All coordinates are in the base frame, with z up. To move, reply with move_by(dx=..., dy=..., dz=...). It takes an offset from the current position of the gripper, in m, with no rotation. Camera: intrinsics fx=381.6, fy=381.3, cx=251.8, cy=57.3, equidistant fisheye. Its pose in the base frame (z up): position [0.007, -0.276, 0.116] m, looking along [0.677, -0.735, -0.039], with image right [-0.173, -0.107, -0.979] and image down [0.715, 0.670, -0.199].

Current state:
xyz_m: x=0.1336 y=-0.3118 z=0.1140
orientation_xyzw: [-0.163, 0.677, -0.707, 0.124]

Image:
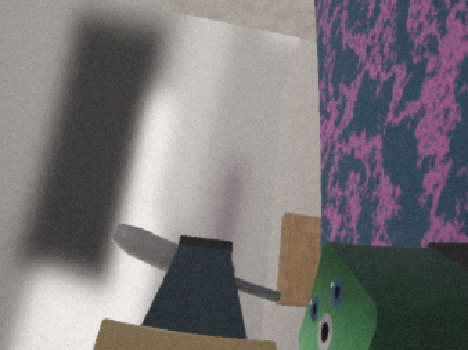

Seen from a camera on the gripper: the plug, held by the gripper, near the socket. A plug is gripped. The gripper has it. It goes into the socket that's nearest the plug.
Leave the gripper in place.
move_by(dx=0.0000, dy=0.0000, dz=0.0000)
